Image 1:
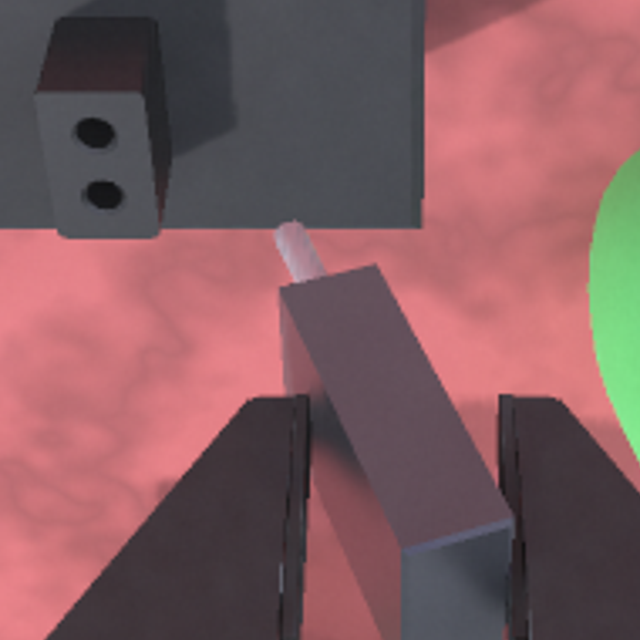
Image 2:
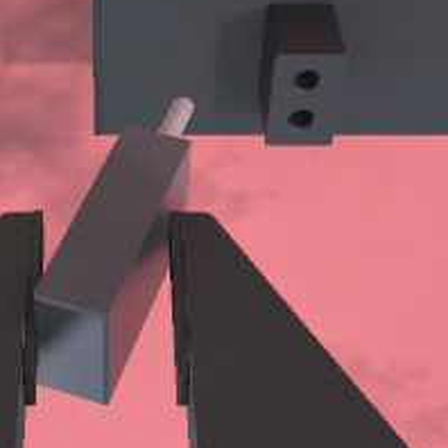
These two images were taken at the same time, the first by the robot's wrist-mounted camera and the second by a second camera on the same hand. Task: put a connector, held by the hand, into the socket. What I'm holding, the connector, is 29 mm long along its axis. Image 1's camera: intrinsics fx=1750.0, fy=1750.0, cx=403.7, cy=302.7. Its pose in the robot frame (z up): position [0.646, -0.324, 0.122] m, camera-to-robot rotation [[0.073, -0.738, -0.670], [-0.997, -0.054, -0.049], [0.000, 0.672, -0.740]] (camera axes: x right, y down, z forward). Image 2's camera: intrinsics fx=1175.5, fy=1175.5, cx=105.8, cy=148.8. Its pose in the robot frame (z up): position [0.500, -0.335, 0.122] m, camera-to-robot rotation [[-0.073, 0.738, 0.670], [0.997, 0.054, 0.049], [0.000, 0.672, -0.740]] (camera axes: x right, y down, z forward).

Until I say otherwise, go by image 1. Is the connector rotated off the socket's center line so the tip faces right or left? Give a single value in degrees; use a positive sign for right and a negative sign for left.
-20

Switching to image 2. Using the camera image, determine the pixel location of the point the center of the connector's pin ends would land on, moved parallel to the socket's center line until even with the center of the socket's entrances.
[179, 81]

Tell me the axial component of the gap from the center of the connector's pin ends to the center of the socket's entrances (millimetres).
7

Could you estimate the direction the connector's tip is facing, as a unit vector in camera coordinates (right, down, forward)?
[0.35, -0.63, 0.70]

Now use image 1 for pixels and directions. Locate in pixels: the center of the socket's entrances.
[99, 167]

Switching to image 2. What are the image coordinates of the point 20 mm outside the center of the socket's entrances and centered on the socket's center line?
[333, 248]

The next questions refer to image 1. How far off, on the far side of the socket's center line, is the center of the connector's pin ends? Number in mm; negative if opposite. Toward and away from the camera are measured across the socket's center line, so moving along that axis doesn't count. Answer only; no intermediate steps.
0

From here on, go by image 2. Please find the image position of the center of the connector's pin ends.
[182, 125]

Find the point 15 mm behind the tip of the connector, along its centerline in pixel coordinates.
[129, 233]

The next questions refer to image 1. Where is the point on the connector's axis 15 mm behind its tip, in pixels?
[369, 426]

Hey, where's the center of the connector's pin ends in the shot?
[290, 264]

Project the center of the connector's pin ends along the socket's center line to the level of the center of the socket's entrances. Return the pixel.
[295, 198]

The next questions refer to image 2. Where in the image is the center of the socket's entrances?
[304, 101]

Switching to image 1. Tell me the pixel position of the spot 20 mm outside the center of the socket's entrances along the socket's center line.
[53, 384]

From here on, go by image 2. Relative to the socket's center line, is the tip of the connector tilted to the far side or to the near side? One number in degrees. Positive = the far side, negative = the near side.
4

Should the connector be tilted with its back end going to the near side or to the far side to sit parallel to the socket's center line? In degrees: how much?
4° to the far side
